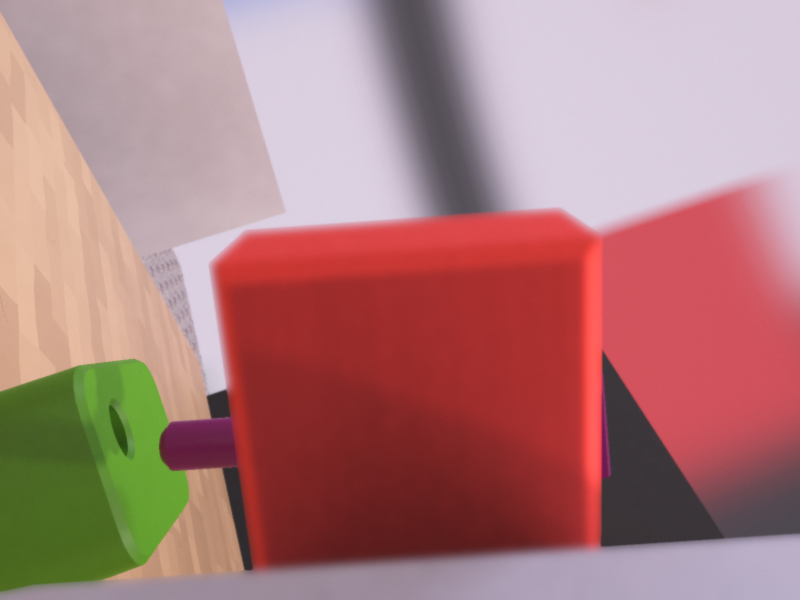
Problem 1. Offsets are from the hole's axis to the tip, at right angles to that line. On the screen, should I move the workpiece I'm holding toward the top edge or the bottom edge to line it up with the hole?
top
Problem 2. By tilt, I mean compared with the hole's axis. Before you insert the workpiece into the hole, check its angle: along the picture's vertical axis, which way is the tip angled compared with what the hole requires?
Up
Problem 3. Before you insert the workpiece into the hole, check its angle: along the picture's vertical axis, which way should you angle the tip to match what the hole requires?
Down
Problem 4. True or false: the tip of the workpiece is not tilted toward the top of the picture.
False
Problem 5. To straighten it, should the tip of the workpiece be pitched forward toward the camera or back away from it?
The tip should be pitched forward toward the camera.
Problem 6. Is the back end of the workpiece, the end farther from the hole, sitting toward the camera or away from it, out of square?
Toward the camera
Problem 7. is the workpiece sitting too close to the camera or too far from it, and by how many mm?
too close to the camera, 12.2 mm
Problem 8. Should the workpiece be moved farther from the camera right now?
Yes
